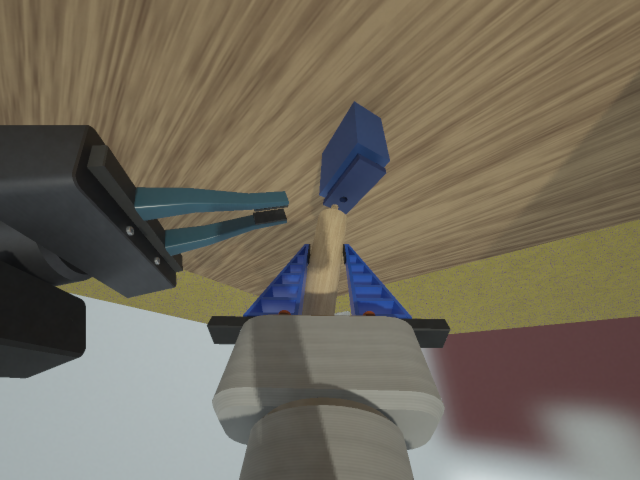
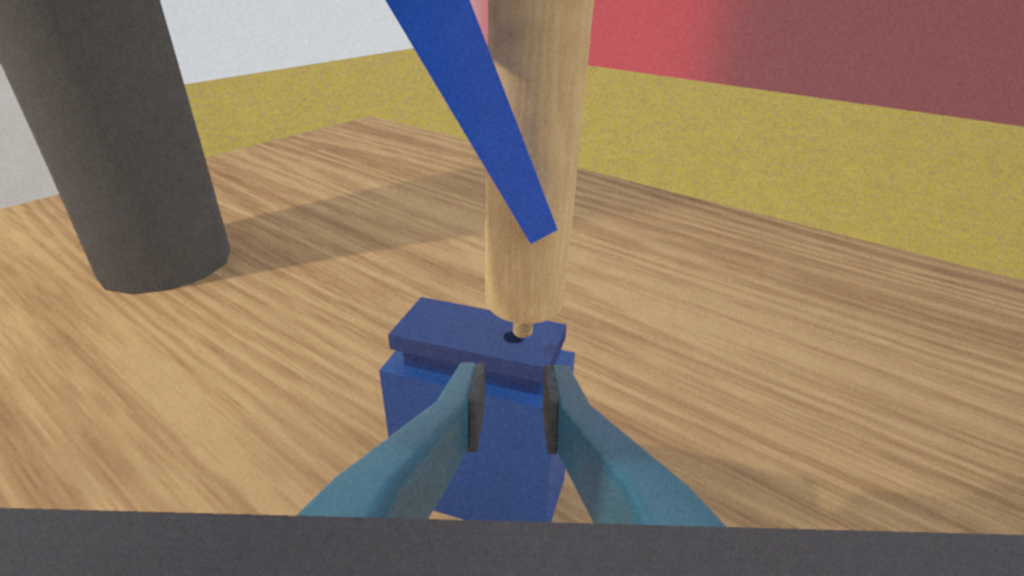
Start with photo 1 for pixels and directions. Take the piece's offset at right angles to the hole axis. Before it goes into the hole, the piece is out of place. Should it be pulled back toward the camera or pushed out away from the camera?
Pulled back
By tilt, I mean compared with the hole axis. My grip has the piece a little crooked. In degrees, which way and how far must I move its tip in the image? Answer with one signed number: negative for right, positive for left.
6.5°
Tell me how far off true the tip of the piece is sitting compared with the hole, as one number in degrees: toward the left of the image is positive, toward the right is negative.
-6.5°
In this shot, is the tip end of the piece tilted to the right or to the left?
It's tilted to the right.
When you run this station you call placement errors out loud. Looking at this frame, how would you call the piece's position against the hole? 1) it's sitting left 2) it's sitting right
1
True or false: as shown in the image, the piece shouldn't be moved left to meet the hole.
True
